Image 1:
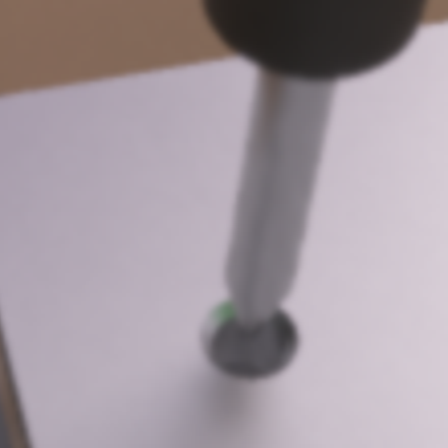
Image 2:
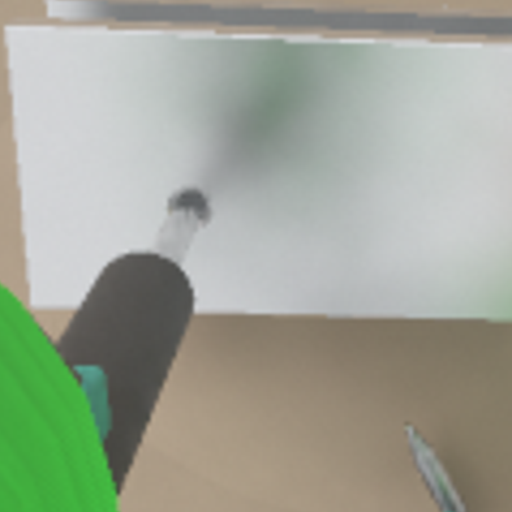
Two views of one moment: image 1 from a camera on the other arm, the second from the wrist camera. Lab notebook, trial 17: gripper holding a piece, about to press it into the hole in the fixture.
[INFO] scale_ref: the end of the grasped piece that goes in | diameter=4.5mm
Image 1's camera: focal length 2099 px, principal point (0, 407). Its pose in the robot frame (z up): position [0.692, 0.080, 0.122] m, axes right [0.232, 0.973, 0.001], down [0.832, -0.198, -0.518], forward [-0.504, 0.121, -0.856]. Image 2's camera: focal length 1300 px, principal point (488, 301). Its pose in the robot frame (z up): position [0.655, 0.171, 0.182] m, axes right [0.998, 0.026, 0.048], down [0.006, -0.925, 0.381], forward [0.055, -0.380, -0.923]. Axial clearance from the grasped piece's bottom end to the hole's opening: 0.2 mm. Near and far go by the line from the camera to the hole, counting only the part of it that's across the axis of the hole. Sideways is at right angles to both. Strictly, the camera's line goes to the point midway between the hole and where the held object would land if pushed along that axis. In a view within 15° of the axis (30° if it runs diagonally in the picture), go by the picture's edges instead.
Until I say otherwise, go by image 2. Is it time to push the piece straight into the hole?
Yes. It's lined up and straight, so guide it straight in.
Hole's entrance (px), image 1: (249, 337)
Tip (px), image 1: (248, 335)
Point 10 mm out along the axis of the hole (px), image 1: (266, 248)
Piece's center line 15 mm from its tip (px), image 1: (274, 197)
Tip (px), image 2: (189, 209)
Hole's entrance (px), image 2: (190, 208)
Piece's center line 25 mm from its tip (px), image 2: (156, 274)
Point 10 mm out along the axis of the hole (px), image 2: (177, 232)
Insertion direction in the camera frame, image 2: [-0.05, -0.38, 0.92]
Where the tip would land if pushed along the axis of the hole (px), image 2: (189, 209)
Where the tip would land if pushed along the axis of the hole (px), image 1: (248, 337)
